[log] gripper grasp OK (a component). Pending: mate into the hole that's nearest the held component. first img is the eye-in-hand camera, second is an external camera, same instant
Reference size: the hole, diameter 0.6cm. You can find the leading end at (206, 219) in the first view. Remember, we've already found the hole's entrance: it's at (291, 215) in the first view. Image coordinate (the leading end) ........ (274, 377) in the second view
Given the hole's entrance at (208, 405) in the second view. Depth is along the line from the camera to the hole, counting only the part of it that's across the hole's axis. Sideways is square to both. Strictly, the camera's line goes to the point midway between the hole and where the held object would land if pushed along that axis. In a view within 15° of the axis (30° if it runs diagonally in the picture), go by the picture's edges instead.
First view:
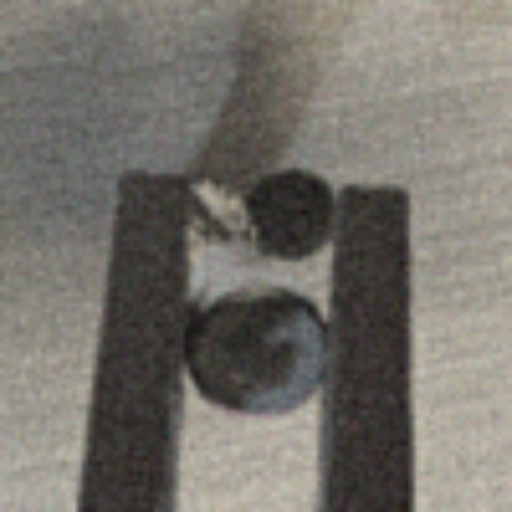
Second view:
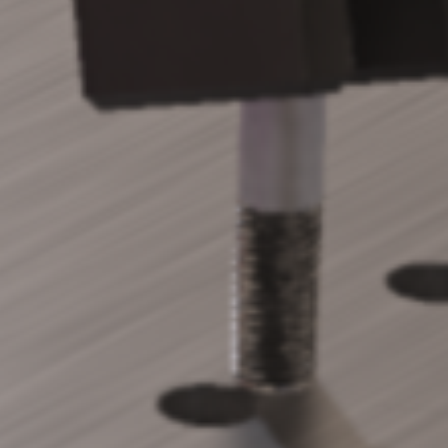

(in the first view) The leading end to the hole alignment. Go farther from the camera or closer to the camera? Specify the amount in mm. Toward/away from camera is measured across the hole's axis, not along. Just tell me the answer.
Farther, 1.9 mm

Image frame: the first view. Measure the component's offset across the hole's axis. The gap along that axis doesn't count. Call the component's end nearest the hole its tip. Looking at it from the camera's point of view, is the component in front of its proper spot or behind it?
front
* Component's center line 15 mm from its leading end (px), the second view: (282, 136)
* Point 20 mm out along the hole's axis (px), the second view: (219, 80)
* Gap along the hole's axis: 0.2 mm
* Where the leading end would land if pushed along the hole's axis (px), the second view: (274, 380)
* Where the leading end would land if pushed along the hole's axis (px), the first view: (205, 218)
